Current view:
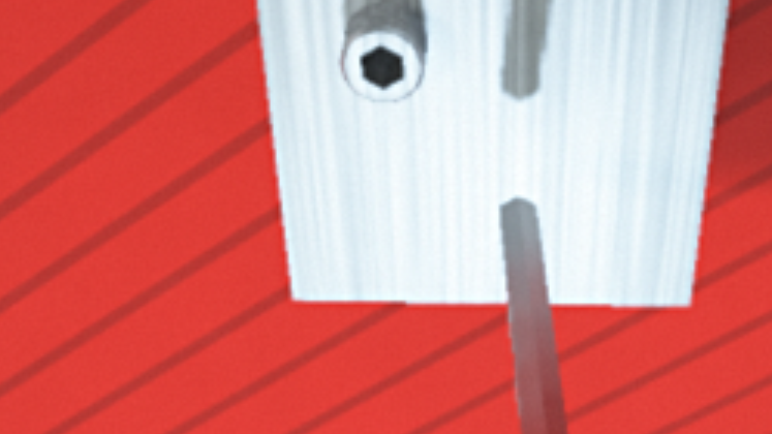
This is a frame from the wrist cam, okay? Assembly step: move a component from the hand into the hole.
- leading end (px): (517, 212)
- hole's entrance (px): (382, 67)
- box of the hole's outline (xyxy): [359, 45, 404, 88]
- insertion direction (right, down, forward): [0.00, -0.68, 0.73]
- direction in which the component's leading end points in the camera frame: [-0.07, -0.68, 0.73]
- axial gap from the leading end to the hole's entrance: 5.3 mm
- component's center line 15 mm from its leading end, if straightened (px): (517, 327)
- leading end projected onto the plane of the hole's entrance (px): (518, 176)

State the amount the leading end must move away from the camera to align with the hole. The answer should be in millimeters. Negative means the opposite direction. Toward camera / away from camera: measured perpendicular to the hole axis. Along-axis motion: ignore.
-9.1

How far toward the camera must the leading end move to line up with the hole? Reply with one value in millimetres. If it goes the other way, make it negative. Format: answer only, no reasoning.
9.1

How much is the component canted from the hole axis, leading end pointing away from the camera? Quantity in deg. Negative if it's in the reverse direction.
0

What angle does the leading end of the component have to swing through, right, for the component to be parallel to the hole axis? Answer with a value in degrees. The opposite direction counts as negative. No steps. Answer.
4

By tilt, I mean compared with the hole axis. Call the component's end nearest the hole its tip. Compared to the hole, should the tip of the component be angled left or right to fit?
Right.

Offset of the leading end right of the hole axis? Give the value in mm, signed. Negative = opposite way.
11.8

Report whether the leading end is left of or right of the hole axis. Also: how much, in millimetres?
11.8 mm right
